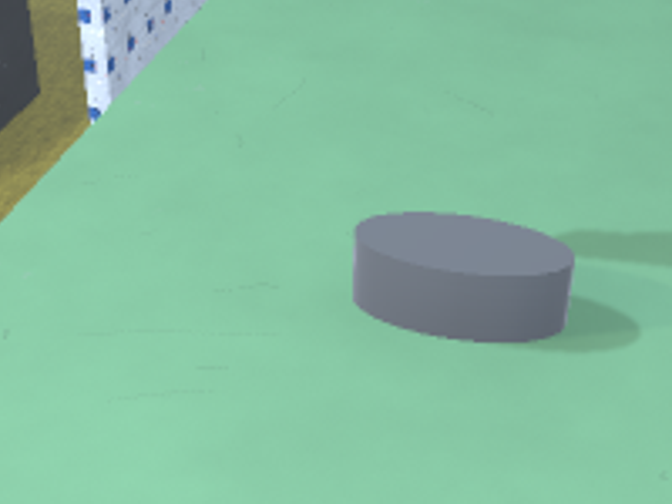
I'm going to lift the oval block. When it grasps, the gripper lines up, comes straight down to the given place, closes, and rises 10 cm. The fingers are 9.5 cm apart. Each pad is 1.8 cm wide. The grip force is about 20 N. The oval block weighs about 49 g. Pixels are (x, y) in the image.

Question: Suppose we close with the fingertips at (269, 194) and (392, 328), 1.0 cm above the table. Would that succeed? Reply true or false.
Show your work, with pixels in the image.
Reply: Way in: clear.
The fingers overlap it by 1.6 cm from their tips.
They only catch its edge, so the first finger pushes it aside.
Answer: false
